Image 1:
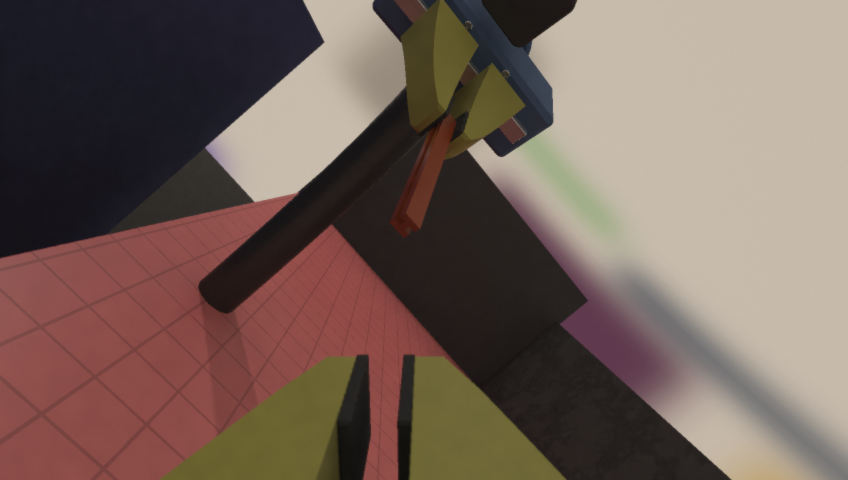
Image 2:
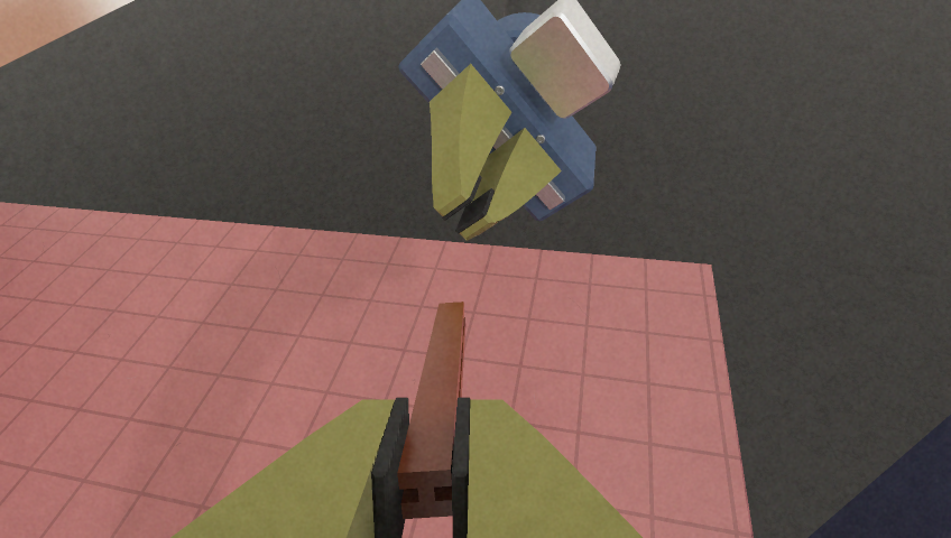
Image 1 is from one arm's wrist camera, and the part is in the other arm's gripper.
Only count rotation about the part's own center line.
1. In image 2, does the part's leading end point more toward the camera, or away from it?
Away

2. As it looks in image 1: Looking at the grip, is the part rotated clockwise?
Yes

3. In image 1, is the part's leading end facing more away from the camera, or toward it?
Toward
